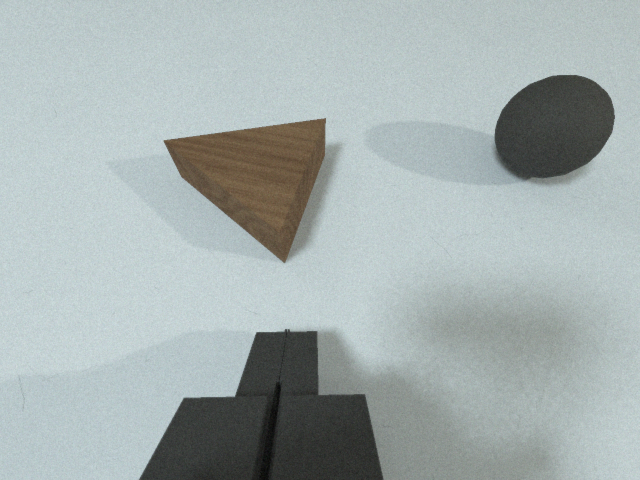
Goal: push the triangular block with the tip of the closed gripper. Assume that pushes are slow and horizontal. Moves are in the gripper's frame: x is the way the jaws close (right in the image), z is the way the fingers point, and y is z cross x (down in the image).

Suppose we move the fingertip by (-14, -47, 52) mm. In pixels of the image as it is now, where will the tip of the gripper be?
(264, 199)

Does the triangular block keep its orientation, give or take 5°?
No.

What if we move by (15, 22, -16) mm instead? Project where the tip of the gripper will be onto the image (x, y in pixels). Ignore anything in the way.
(332, 440)

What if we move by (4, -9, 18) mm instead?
(301, 304)
